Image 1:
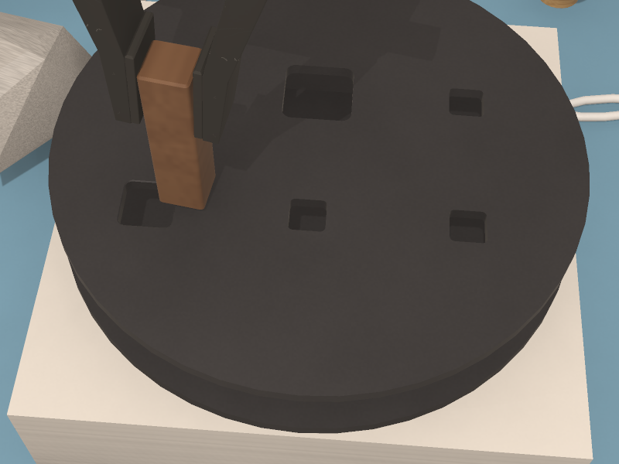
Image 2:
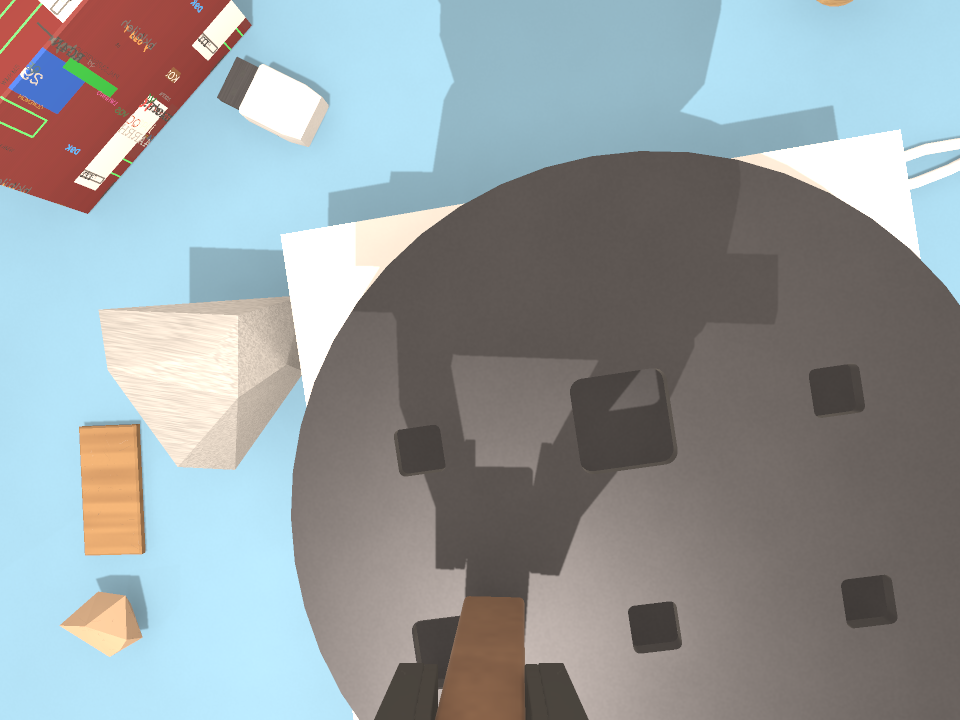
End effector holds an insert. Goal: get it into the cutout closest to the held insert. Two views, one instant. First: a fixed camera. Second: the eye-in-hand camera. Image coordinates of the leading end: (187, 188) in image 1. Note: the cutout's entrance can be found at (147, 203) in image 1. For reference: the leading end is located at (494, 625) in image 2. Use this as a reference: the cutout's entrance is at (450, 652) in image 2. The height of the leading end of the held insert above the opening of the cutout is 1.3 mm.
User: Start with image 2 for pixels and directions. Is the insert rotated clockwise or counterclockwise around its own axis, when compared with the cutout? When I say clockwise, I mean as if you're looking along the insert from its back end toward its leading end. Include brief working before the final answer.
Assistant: Across its leading end, its midline runs from (466, 625) to (521, 626)
Matched to the cutout, that would run from (467, 629) to (521, 622)
So it's rolled about 9° clockwise
Answer: clockwise
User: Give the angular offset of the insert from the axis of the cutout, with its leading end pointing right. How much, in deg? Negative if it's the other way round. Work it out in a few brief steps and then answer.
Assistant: Leading end at (494, 625)
30 mm back along its center line: (485, 705)
If it were straight, that would be at (485, 705)
The difference has a component of 0.0 px right
At about 6.26 px/mm, that's 0.0 / 6.26 = 0.0 mm
Its back end leans asin(0.0 / 30) = 0° that way
Answer: 0
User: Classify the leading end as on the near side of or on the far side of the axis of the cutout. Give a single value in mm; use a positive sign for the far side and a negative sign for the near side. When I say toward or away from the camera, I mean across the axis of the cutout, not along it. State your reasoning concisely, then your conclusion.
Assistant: Image 2: leading end at (494, 625), cutout at (450, 652)
Image 1: leading end at (187, 188), cutout at (147, 203)
Let g be the gap along the axis, d the offset away from image 2's camera, and s the offset to the right in image 2
s ≈ 8.1 mm
In image 2 it looks -7.1 mm out along the axis: 0.44 g + 0.9 d - 0.06 s = -7.1
In image 1 it looks 2.0 mm out along the axis: 0.57 g - 0.65 d - 0.5 s = 2.0
Solving: g = 1.4 mm, d = -8.1 mm
Answer: -8.1
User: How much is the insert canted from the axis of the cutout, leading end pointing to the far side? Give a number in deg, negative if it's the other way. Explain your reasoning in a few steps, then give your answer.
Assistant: If it were straight, the insert would be seen about 23° from end-on
It's seen about 23° from end-on
Its back end leans 23 - 23 = 0°
Answer: 0
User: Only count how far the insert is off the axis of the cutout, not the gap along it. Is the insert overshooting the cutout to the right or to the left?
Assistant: right
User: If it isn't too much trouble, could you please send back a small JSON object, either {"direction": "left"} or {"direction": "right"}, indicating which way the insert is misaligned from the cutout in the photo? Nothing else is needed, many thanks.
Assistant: {"direction": "right"}
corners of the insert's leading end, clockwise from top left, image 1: (173, 167), (213, 175), (202, 209), (161, 201)
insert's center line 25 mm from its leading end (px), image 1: (179, 130)
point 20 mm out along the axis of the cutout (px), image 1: (138, 159)
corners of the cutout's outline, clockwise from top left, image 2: (411, 623), (478, 614), (488, 682), (421, 689)
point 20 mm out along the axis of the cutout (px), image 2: (437, 704)
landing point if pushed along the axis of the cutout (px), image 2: (494, 623)
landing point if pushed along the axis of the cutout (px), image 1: (188, 191)
